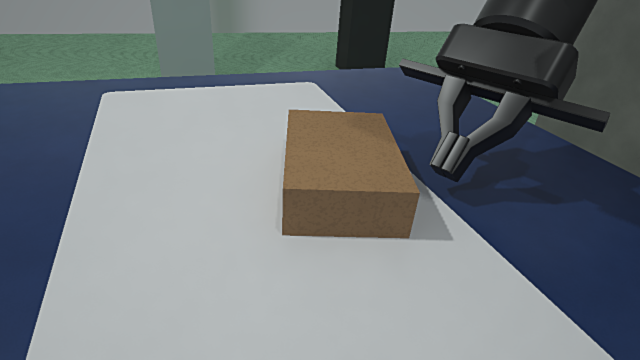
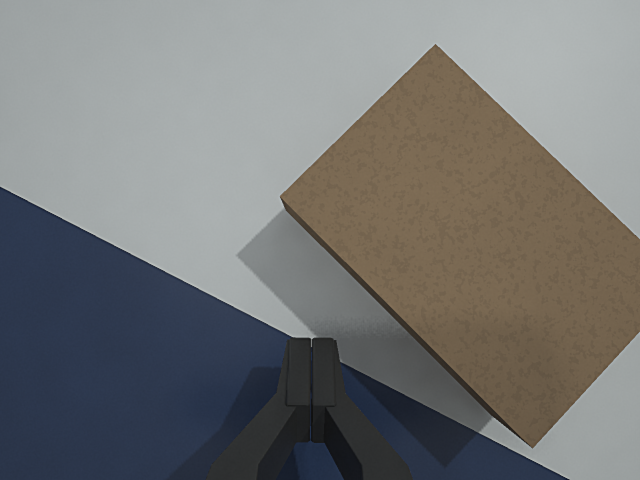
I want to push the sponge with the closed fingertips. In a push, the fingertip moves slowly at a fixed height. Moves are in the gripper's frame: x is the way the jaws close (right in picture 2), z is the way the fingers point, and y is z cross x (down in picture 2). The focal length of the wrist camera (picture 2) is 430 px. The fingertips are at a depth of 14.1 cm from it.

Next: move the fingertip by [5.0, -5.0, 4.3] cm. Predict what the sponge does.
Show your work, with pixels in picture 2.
The push goes from [311, 357] to [460, 161].
In picture 2, it goes mostly up.
The center of mass is at [465, 242].
The push's line passes left of the center of mass.
Pushing up, left of the center of mass, turns it clockwise.
Answer: It slides, and turns clockwise by about 40° (seen from above).
